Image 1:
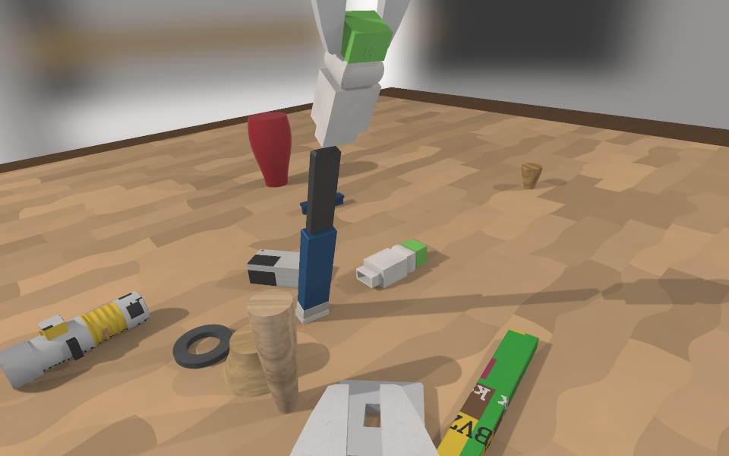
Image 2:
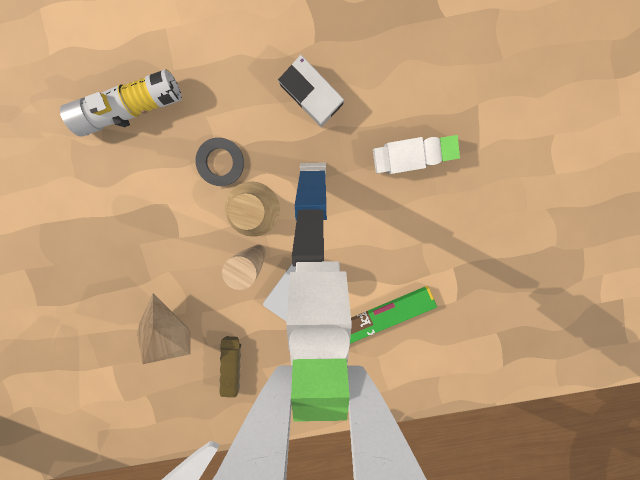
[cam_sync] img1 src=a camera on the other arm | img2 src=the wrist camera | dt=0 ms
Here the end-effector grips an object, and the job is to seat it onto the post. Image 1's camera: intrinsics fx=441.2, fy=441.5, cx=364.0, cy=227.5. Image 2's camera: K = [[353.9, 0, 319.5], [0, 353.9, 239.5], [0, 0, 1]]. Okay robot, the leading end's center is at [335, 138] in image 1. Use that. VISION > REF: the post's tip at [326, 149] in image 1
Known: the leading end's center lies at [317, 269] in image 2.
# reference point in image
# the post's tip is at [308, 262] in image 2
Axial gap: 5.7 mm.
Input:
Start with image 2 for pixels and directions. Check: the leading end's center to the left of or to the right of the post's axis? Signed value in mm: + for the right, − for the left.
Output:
5
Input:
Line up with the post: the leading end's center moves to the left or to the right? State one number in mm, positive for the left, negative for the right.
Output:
5
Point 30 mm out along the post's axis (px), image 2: [305, 300]
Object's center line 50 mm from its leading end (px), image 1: [356, 56]
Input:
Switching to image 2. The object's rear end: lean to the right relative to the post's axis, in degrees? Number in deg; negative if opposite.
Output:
1
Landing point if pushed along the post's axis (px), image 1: [334, 147]
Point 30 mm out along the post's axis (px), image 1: [330, 97]
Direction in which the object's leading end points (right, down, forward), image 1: [-0.24, 0.59, 0.77]
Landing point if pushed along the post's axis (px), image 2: [317, 263]
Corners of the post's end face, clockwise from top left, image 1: [314, 149], [335, 145], [337, 148], [316, 152]
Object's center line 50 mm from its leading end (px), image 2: [319, 364]
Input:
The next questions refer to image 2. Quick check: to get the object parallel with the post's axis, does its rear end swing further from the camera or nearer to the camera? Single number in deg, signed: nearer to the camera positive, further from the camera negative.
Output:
12
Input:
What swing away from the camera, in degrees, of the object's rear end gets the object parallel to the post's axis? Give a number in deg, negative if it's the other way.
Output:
-12
